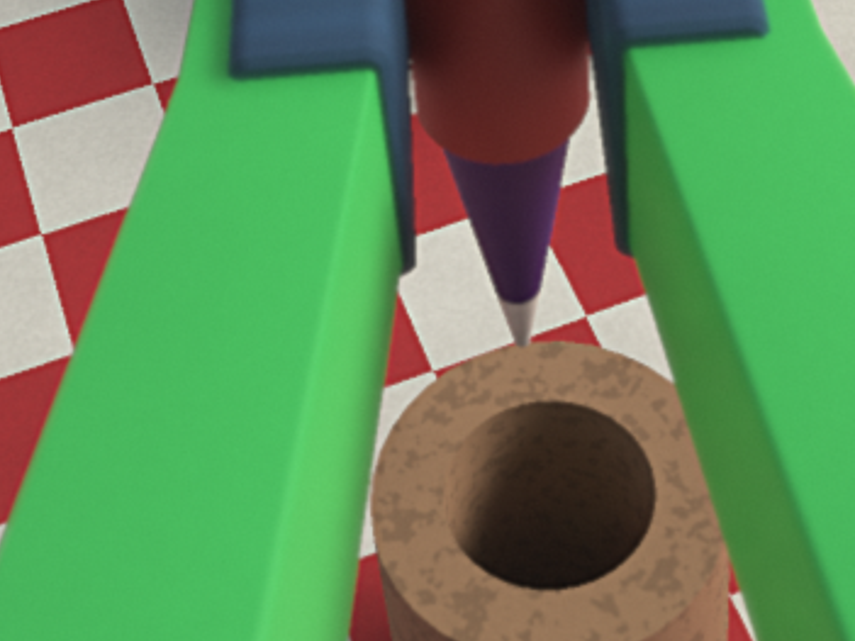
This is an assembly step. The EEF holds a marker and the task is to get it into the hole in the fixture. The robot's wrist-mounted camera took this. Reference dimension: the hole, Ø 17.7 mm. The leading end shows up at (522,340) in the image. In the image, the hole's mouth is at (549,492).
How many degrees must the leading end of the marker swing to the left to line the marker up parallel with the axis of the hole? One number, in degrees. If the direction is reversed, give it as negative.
0
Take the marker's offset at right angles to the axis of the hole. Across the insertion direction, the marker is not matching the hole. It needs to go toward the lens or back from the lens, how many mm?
Toward the lens, 7.8 mm.
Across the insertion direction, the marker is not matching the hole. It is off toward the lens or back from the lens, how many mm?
Back from the lens, 7.8 mm.
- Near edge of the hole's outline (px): (557,590)
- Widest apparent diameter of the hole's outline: 213 px
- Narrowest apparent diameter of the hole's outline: 189 px
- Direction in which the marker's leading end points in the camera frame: [0.07, 0.76, 0.65]
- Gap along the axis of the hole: 10.2 mm
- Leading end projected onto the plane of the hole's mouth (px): (528,412)
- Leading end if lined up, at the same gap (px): (543,421)
